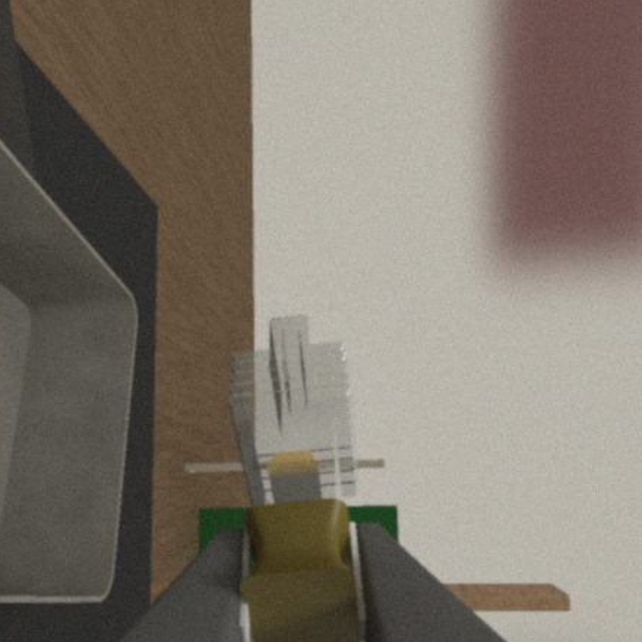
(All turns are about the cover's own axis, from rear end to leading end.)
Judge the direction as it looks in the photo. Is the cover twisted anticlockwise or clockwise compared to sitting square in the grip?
Anticlockwise
